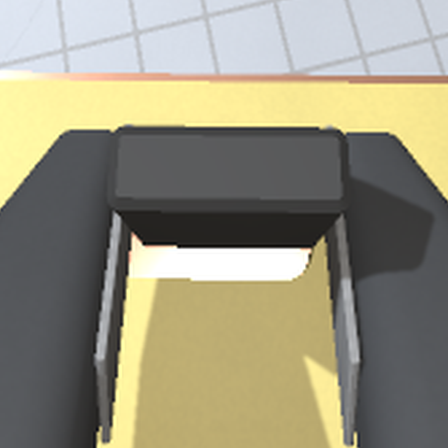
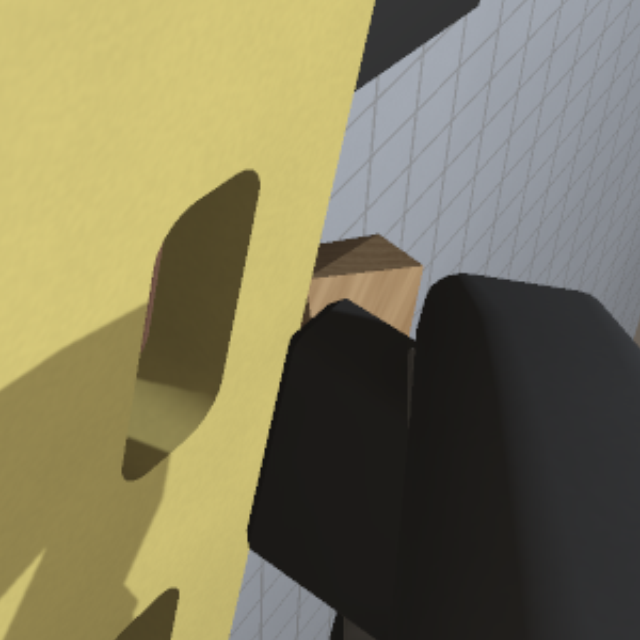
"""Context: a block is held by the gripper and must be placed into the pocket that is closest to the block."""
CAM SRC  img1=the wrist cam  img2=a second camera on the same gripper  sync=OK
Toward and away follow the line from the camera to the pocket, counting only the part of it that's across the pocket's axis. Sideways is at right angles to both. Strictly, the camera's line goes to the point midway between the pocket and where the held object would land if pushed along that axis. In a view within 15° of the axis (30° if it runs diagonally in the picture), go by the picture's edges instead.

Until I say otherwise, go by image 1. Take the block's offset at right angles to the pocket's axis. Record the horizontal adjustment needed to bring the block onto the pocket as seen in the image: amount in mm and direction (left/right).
2 mm left
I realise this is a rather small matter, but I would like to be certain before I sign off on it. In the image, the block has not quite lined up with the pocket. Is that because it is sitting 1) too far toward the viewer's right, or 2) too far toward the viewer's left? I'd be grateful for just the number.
1
